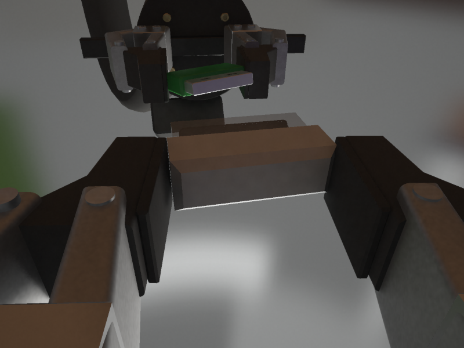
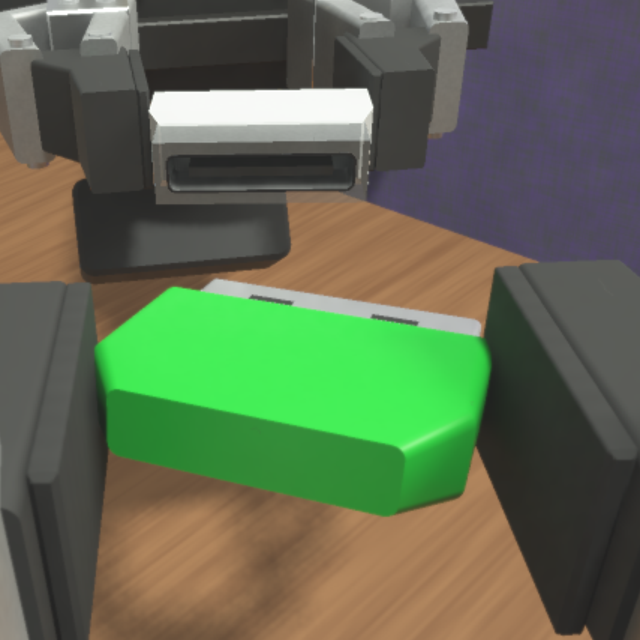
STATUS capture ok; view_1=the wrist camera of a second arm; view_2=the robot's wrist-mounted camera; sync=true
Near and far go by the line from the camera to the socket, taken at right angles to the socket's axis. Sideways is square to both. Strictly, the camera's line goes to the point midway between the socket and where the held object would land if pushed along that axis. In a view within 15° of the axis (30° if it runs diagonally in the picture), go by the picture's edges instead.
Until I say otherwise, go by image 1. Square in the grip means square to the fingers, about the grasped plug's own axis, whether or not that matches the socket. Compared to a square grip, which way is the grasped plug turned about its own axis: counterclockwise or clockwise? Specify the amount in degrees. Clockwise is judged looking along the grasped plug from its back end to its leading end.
Clockwise, 4 degrees

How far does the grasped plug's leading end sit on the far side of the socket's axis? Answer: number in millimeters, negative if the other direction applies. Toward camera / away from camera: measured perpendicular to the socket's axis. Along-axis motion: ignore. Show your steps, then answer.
Leading end at [224, 83], socket at [234, 134]
Gap along the axis ≈ 56.2 mm
Pushed straight in, it lands at [261, 148]
Its miss has a component of 25.4 px away from the camera
Scale that way ≈ 2.97 px/mm
Offset = 25.4 / 2.97 = 8.6 mm
Final answer: 8.6

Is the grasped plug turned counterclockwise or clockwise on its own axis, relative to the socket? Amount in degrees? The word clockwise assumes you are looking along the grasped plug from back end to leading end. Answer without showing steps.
Clockwise, 2 degrees

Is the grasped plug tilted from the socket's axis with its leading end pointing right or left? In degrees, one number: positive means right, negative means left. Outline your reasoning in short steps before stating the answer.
Leading end at [224, 83]
30 mm back along its center line: [194, 75]
If it were straight, that would be at [212, 63]
The difference has a component of 21.5 px left
At about 2.04 px/mm, that's 21.5 / 2.04 = 10.5 mm
Its back end leans asin(10.5 / 30) = 20° that way, so its leading end points right
Final answer: 20

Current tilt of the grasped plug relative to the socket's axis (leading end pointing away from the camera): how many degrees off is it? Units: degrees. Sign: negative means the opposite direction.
0
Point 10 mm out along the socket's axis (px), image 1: [227, 119]
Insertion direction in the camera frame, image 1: [0.21, 0.55, -0.81]
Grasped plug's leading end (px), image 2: [338, 320]
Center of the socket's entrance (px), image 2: [260, 173]
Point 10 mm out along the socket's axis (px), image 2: [260, 197]
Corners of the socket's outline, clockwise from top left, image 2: [168, 157], [354, 155], [352, 188], [169, 190]
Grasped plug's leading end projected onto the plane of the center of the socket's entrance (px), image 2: [312, 138]

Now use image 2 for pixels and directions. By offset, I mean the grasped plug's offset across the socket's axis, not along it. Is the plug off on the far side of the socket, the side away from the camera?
No

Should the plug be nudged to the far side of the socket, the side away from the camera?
Yes
